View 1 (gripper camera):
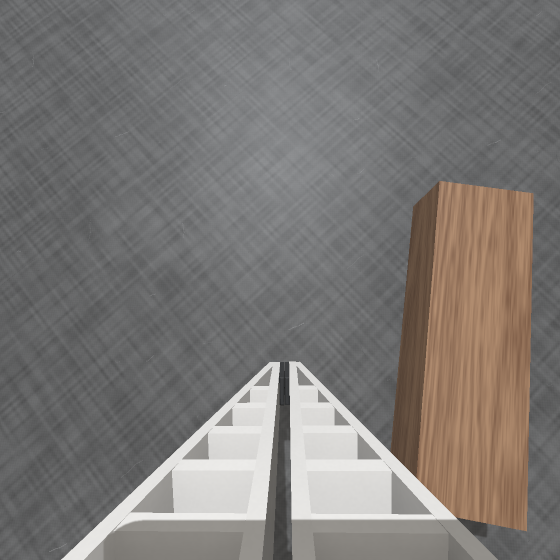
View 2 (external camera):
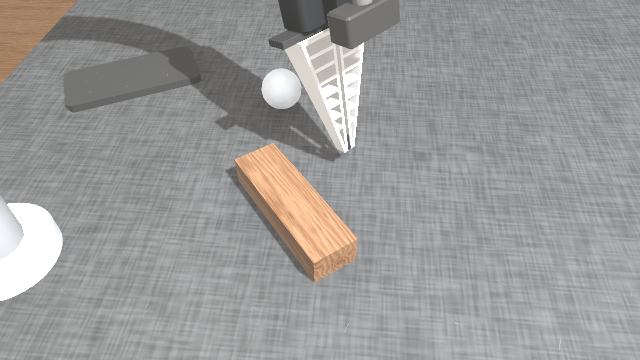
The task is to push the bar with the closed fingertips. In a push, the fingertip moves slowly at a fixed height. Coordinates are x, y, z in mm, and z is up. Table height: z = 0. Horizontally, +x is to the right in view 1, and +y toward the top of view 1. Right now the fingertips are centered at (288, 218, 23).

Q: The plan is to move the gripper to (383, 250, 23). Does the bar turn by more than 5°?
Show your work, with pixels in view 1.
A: The push goes from (284, 374) to (499, 299).
In view 1, it goes mostly right.
The center of mass is at (458, 337). Projected to the push's height, it's at (470, 337).
The push's line passes above the center of mass.
Pushing right, above the center of mass, turns it clockwise.
Answer: Yes

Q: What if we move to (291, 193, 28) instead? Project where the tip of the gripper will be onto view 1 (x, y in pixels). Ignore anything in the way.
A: (291, 442)
